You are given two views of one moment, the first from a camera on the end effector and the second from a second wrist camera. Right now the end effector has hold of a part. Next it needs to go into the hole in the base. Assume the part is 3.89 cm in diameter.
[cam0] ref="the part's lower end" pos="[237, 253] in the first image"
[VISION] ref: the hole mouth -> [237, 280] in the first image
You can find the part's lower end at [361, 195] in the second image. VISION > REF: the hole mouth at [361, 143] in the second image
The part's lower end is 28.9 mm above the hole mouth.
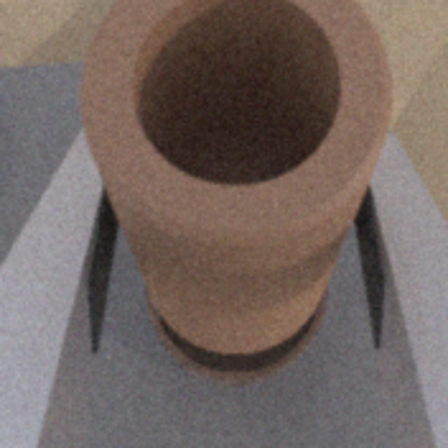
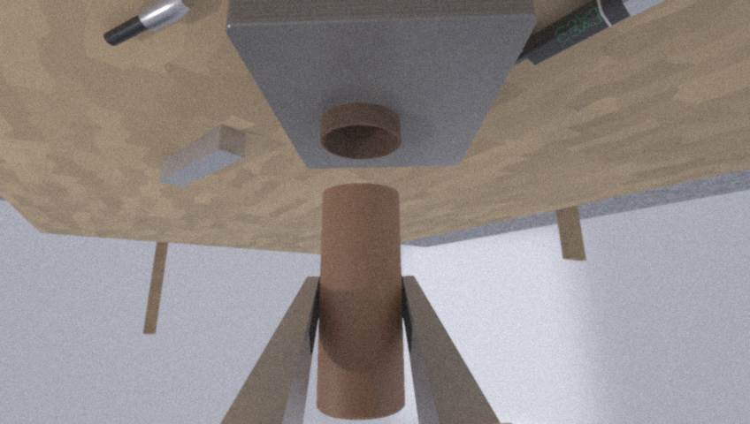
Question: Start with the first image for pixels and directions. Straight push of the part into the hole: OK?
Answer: Yes. It's lined up and straight, so slide it straight in.
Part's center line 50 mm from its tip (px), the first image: [237, 186]
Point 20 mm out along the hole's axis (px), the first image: [237, 262]
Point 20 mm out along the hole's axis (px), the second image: [361, 179]
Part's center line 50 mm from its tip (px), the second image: [361, 296]
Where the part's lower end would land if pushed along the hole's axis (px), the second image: [361, 143]
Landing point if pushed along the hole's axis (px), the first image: [237, 280]
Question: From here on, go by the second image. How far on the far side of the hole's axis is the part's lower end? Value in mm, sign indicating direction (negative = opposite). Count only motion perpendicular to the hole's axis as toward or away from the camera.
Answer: 0.0
